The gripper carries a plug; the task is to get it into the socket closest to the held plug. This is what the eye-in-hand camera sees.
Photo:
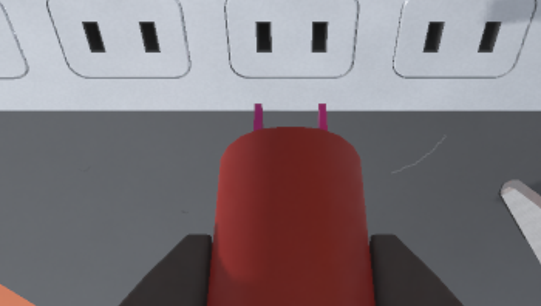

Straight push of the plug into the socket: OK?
Yes. It's lined up and straight, so slide it straight in.
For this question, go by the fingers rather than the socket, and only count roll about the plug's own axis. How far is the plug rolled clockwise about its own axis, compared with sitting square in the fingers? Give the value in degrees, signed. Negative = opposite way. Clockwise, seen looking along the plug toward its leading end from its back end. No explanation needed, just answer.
0
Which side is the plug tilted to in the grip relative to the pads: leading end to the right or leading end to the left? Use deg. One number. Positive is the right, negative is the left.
0
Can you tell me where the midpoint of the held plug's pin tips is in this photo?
[290, 114]
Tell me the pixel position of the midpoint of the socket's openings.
[291, 37]
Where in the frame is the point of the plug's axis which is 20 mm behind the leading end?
[290, 189]
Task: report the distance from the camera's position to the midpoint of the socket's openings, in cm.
14.7 cm
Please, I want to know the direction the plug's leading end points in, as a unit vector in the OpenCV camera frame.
[0.00, -0.79, 0.61]
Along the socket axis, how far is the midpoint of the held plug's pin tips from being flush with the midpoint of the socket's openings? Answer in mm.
25 mm
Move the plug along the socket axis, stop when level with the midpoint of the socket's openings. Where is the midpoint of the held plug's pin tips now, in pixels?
[290, 38]
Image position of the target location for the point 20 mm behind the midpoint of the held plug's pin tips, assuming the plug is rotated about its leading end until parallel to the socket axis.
[290, 189]
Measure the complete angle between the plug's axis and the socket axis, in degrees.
0°
